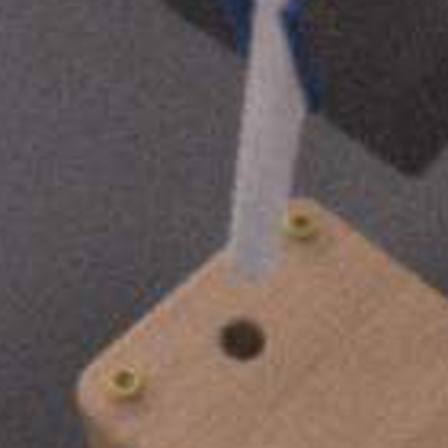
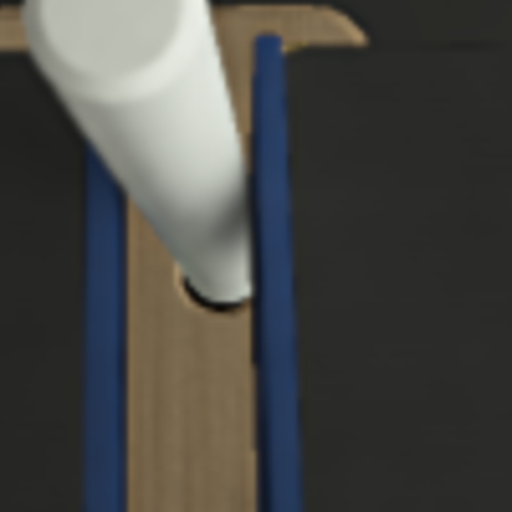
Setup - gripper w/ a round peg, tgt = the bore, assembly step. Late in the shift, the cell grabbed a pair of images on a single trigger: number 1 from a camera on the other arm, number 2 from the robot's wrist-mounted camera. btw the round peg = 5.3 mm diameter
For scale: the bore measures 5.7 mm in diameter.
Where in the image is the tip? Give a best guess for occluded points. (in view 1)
(251, 265)
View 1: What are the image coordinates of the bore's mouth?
(244, 340)
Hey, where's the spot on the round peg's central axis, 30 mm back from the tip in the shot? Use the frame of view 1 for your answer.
(276, 92)
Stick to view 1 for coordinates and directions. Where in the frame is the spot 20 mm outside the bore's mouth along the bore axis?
(248, 251)
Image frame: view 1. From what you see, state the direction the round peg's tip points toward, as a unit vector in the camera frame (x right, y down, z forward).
[-0.12, 0.47, 0.87]
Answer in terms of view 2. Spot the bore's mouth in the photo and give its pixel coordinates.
(219, 272)
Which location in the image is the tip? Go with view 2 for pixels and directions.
(225, 263)
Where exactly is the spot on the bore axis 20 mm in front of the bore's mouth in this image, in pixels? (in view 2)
(224, 241)
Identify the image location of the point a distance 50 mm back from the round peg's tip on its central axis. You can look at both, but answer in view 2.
(169, 136)
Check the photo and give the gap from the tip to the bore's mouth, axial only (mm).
16.1 mm
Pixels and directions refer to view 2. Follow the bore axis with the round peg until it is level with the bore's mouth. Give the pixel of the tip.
(222, 285)
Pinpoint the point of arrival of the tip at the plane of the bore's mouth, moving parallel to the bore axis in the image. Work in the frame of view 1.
(248, 334)
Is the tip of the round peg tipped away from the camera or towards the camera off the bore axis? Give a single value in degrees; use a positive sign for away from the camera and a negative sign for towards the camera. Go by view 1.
2
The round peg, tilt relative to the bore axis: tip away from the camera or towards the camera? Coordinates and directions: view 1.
away
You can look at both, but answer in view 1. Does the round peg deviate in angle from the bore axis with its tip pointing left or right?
left
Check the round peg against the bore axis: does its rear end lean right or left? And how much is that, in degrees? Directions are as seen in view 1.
right, 3 degrees
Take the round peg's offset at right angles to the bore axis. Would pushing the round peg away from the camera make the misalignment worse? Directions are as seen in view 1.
Yes
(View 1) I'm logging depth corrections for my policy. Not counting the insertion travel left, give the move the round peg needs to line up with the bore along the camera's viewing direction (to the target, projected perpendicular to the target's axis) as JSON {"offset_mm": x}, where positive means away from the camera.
{"offset_mm": -0.8}
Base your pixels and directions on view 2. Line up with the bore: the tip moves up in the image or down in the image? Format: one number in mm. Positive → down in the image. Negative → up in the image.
-0.9
